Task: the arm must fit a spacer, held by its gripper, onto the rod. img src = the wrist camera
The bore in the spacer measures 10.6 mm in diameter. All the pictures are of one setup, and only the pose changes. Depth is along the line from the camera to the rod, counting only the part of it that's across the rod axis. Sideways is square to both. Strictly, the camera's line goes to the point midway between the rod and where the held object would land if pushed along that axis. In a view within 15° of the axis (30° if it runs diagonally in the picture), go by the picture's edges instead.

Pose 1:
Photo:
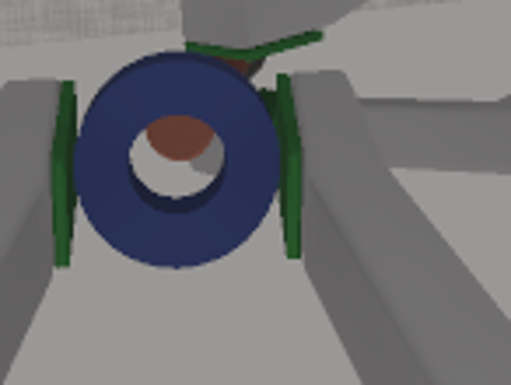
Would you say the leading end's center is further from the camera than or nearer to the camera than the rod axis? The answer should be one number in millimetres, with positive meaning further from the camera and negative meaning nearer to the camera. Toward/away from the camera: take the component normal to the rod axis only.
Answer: -1.0

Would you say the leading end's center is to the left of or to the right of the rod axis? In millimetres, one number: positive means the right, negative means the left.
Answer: 1.2

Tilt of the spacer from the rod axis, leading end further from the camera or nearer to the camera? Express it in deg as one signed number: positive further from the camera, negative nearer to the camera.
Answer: 6

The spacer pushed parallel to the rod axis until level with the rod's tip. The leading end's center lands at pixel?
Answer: [190, 126]

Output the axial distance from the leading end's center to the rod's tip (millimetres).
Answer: 9.0 mm

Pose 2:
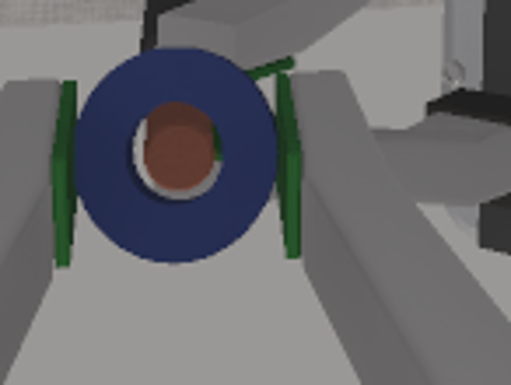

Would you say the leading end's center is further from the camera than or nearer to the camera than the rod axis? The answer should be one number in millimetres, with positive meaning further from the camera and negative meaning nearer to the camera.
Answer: -2.4

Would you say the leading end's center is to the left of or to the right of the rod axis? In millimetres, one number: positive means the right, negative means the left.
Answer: 0.2

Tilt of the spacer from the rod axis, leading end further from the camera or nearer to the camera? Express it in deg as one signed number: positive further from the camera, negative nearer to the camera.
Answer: 13

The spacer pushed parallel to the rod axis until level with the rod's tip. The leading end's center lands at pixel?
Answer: [180, 135]

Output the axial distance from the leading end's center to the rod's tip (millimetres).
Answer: 5.2 mm

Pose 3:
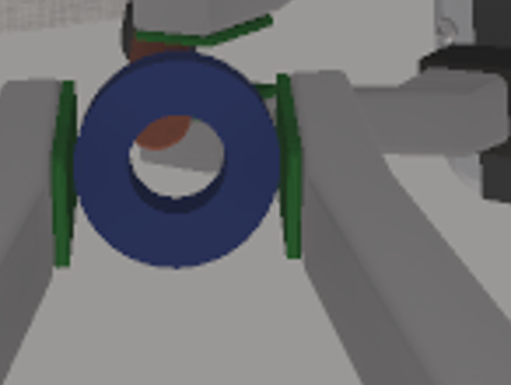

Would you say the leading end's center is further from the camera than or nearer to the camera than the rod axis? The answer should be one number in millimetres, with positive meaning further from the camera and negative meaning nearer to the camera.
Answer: 2.1

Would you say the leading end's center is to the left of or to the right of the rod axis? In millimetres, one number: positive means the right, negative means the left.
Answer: 2.4

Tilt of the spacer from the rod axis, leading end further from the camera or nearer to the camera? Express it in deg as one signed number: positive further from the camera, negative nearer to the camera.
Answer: 0

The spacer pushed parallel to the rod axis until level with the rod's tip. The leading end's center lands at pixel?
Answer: [177, 134]

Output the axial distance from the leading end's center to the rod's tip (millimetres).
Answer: 6.1 mm

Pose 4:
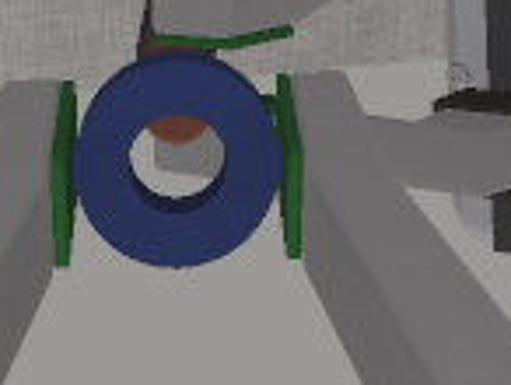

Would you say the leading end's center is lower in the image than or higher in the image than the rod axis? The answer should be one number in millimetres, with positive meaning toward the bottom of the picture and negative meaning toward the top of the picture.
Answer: 3.8

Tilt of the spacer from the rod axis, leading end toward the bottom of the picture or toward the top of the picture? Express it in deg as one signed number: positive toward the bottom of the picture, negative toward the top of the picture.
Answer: -4

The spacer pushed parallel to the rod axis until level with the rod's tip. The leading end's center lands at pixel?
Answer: [177, 142]

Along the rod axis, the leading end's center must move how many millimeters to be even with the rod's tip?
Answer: Unclear from nearly end-on: roughly 0 to 12 mm. A side view would help.

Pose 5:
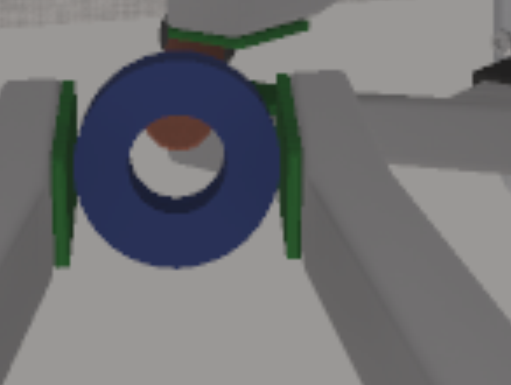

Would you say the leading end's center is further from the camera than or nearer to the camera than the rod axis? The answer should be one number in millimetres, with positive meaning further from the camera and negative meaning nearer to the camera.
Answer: 2.7

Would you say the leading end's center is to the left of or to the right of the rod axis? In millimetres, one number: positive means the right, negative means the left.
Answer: 0.8

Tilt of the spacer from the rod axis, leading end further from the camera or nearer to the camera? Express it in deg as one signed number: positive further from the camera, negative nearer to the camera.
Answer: 1

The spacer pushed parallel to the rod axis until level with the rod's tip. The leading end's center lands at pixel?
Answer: [179, 140]

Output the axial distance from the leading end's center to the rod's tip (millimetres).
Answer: 3.3 mm

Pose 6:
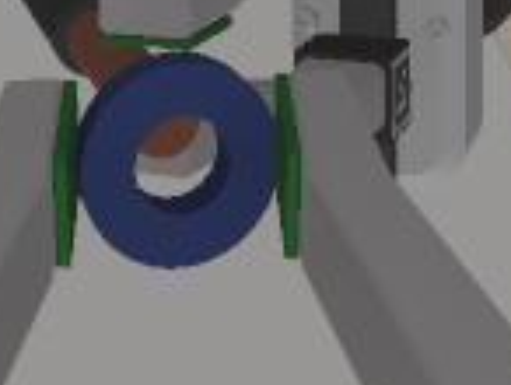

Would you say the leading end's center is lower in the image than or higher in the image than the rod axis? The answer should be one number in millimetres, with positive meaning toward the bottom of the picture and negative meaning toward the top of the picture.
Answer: 2.2

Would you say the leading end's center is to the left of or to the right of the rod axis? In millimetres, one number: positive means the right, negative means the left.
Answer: 0.2

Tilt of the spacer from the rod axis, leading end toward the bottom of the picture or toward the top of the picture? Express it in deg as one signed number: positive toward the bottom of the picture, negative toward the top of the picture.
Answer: 0

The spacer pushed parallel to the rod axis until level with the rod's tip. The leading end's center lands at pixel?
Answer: [167, 143]

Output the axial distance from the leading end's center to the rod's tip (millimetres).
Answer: 2.1 mm

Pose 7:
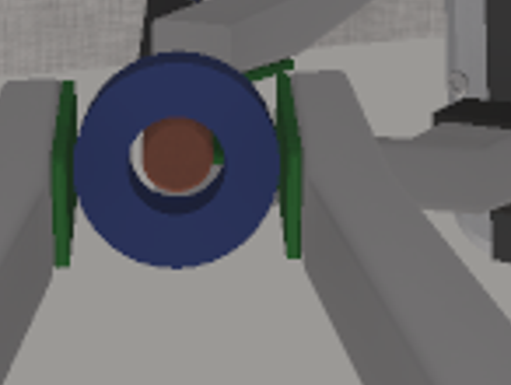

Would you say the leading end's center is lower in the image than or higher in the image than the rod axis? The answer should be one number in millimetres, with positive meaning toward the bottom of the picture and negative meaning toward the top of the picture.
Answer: -1.5

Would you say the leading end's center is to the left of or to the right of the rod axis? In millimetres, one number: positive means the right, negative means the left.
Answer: 0.0

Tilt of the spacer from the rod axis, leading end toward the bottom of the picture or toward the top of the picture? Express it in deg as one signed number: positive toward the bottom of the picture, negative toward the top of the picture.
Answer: -4

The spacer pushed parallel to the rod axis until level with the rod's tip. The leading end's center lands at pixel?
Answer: [177, 143]

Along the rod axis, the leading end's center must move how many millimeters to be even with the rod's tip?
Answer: Unclear from nearly end-on: roughly 0 to 11 mm. A side view would help.

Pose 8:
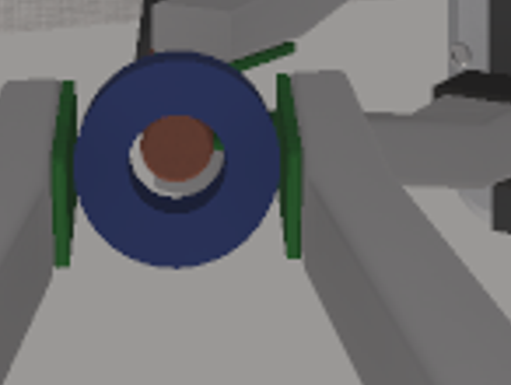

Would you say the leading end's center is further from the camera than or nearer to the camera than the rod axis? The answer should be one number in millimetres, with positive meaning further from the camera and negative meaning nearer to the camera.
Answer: 0.0

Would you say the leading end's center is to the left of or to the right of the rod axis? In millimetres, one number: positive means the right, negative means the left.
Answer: 0.0

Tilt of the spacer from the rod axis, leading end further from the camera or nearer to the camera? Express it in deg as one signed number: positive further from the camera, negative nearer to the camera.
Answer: 0

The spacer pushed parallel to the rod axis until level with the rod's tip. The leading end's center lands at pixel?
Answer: [177, 146]

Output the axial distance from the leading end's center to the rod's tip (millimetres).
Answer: 1.0 mm
